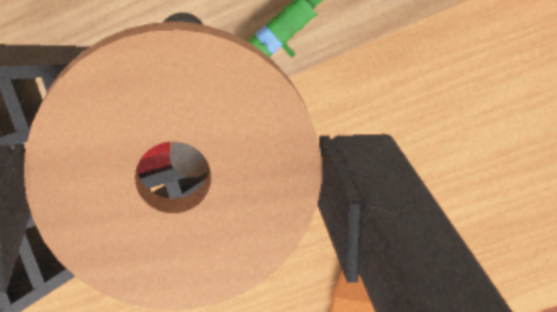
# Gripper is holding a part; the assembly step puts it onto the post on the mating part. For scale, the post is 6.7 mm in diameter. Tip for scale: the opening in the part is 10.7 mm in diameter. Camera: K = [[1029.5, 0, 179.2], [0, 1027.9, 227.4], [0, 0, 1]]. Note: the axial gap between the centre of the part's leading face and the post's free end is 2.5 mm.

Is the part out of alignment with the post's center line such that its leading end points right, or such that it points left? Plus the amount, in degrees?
0.3° right
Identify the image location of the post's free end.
(192, 155)
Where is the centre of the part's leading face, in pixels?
(172, 164)
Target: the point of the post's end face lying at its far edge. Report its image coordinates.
(193, 177)
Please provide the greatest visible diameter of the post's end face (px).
45
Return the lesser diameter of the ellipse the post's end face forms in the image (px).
43
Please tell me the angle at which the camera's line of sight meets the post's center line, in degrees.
18.5
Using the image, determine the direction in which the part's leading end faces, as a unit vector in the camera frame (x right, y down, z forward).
[-0.01, -0.38, 0.92]
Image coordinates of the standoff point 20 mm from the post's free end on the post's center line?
(196, 205)
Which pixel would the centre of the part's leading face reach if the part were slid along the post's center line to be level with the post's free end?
(172, 158)
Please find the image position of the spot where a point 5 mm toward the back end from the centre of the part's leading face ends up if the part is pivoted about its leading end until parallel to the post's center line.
(173, 175)
